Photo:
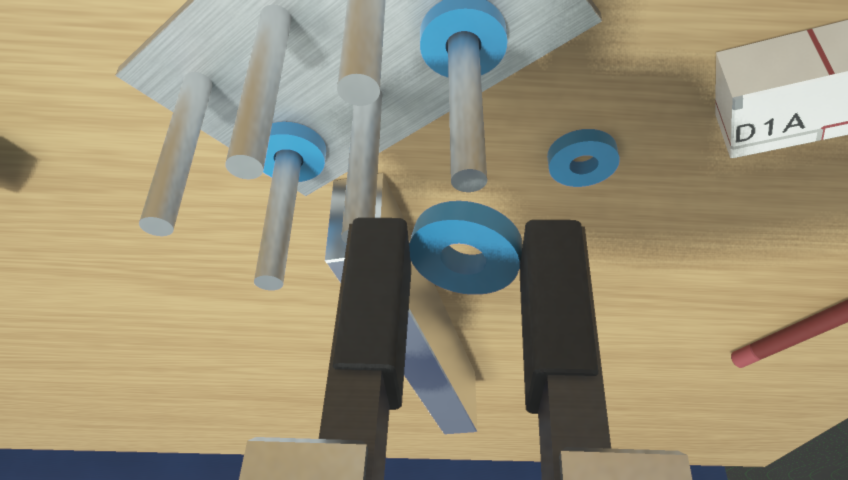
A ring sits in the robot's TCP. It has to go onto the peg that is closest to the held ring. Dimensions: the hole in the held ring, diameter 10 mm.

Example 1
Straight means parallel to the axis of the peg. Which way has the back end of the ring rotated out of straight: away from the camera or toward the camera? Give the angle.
Toward the camera, 8°
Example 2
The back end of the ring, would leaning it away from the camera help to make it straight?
Yes
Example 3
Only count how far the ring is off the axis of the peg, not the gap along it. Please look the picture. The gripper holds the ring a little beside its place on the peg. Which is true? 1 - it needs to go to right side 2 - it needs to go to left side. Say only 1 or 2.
1
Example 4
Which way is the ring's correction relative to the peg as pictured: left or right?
Right
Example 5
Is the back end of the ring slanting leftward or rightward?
It slants leftward.
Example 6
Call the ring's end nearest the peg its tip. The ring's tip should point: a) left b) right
a
